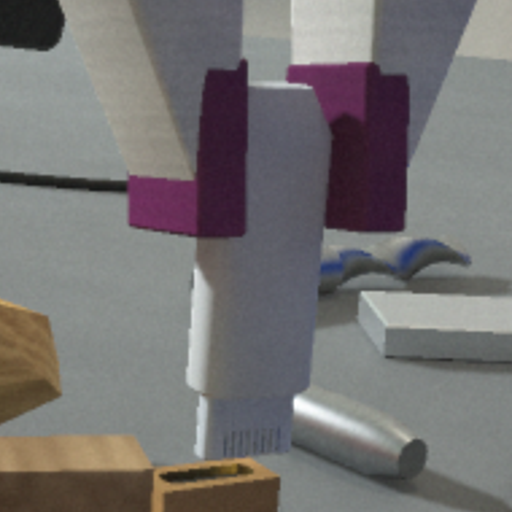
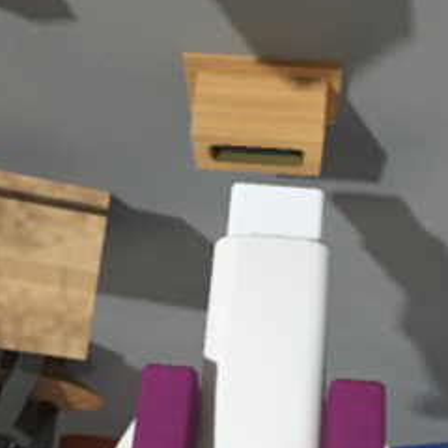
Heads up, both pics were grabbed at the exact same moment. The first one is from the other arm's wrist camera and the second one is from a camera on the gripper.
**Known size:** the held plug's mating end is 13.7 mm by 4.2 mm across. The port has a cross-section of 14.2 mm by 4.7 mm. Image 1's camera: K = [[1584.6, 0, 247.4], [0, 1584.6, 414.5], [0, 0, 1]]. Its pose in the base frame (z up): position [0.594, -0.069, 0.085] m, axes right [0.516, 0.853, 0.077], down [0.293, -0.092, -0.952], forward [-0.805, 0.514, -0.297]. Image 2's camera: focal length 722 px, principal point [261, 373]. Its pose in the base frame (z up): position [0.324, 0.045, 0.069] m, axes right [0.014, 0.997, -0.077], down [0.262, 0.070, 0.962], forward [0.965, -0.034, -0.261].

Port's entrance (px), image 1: [207, 473]
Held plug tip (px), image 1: [243, 452]
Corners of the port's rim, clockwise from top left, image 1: [153, 473], [242, 462], [259, 473], [170, 485]
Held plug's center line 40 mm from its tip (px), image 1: [266, 161]
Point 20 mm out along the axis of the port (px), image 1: [217, 334]
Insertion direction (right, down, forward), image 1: [-0.08, 0.95, 0.30]
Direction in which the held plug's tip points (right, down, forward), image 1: [-0.08, 0.95, 0.30]
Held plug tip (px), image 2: [278, 192]
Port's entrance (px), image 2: [257, 155]
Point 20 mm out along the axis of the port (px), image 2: [245, 283]
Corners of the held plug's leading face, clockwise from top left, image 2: [232, 181], [326, 189], [323, 203], [232, 196]
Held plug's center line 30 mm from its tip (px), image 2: [263, 388]
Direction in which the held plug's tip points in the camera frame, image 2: [0.08, -0.96, 0.26]
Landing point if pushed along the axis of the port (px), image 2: [280, 169]
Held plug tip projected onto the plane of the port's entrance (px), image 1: [240, 478]

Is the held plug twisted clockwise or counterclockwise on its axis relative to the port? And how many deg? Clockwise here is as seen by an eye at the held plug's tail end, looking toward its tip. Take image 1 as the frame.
Clockwise, 2 degrees

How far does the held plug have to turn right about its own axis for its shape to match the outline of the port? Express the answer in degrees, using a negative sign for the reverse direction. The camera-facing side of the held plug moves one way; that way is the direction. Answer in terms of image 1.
2

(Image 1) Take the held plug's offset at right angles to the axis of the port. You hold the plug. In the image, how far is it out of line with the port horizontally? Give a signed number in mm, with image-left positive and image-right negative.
-4.7 mm

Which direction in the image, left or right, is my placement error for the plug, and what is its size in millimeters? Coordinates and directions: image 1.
Right, 4.7 mm

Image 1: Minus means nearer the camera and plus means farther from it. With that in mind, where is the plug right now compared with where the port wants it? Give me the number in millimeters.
-1.1 mm

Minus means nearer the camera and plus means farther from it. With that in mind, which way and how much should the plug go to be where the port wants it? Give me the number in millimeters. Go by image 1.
+1.1 mm
